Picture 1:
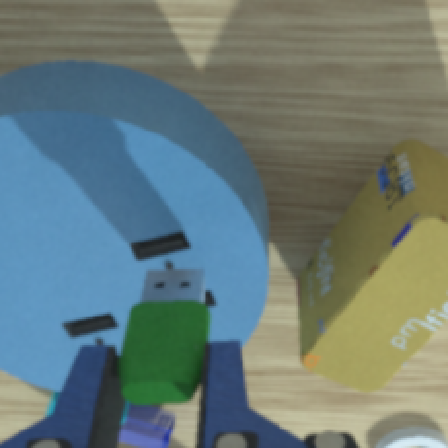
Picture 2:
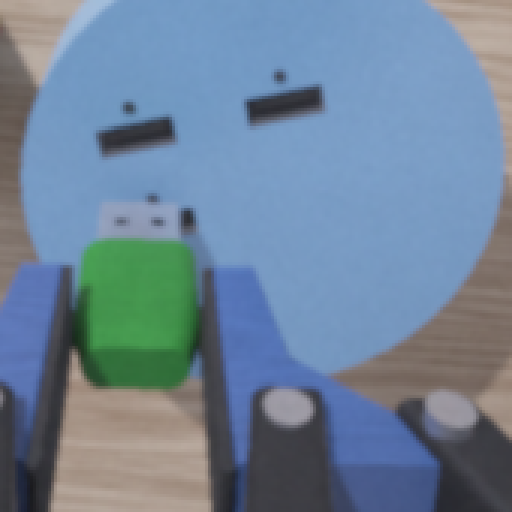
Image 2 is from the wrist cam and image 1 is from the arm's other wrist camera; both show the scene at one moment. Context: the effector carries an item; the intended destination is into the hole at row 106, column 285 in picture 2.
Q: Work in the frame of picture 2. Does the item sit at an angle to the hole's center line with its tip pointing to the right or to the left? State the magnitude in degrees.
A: Left, 0.2 degrees

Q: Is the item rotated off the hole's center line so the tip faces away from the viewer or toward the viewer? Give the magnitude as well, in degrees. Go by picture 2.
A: Toward, 1.2 degrees

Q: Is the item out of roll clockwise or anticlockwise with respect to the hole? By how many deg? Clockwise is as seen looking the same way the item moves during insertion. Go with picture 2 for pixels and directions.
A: Clockwise, 13.9 degrees

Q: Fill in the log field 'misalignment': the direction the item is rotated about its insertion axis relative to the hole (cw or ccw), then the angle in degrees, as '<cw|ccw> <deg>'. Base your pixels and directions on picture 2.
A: cw 13.9

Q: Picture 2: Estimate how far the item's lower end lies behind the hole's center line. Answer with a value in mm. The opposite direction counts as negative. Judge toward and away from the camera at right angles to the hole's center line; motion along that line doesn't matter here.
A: 13

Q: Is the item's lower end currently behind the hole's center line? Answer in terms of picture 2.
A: Yes
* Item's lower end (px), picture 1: (176, 276)
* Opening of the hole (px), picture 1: (90, 325)
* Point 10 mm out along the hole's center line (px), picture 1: (82, 356)
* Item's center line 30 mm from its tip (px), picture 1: (160, 378)
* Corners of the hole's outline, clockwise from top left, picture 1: (60, 323), (110, 312), (119, 327), (70, 338)
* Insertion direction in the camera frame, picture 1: [-0.02, -0.70, 0.71]
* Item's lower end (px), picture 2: (139, 214)
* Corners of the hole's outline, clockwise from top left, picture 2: (243, 100), (321, 84), (327, 112), (249, 128)
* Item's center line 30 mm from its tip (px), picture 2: (136, 347)
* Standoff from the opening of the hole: 4 mm
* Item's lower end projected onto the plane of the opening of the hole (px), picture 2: (140, 200)
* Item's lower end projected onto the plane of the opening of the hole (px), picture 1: (178, 264)
